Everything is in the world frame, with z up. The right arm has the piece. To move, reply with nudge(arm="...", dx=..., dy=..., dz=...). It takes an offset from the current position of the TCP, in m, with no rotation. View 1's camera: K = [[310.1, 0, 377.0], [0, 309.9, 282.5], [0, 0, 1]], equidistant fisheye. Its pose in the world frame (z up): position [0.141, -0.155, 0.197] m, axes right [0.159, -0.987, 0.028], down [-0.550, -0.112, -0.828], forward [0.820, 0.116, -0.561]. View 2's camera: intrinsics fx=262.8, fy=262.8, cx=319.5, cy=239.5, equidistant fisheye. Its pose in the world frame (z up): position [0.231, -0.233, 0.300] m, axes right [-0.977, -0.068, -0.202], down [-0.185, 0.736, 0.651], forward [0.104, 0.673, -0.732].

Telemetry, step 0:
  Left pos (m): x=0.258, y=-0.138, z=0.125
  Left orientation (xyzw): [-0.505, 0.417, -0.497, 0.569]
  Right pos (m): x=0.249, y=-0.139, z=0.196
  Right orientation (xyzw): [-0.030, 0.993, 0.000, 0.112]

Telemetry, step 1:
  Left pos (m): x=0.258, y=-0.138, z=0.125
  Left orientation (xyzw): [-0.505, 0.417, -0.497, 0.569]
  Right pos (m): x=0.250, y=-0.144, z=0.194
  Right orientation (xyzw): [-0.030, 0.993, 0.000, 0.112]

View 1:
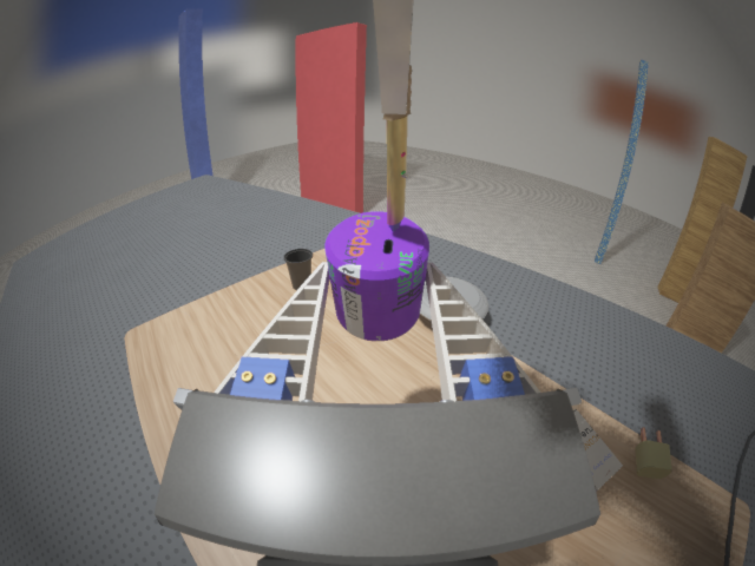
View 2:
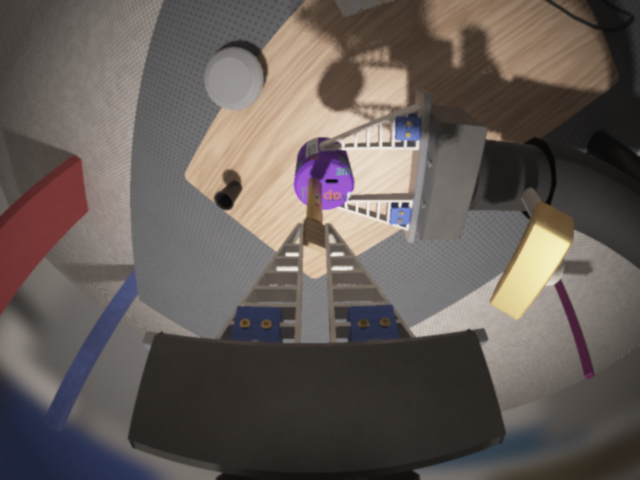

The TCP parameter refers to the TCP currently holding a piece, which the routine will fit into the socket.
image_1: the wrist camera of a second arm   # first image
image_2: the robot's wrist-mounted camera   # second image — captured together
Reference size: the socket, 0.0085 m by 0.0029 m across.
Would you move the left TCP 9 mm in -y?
nudge(arm="left", dx=0.000, dy=-0.009, dz=0.000)
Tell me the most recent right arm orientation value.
[-0.030, 0.993, 0.000, 0.112]
